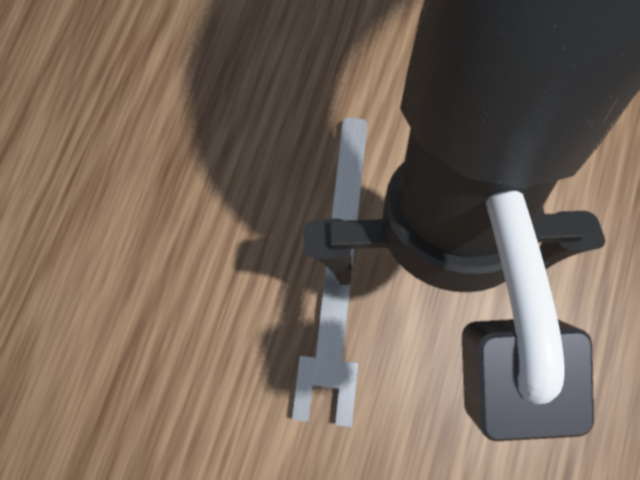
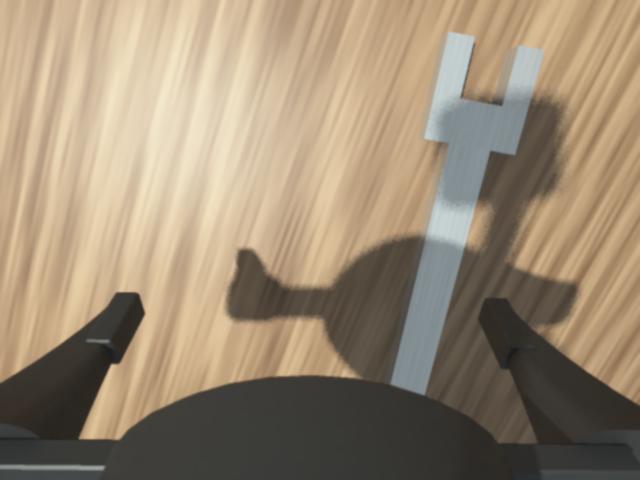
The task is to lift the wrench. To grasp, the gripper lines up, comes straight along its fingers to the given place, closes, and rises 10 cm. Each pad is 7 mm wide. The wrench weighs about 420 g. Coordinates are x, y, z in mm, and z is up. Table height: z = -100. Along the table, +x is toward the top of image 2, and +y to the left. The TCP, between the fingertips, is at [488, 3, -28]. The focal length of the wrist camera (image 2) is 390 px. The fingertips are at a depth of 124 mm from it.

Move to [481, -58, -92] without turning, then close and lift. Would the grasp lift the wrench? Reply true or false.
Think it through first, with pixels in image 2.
Open fingertips: [328, 263] and [549, 267]
Their height above the table: 8 mm
Way in: clear.
The fingers overlap it by 5 mm from their tips.
Width at the pads: 19 mm
Once gripped, the pads press on it about 10° from head-on.
Weight: about 420 g
Center of mass: [434, 269]
The pads can hold that.
Answer: true
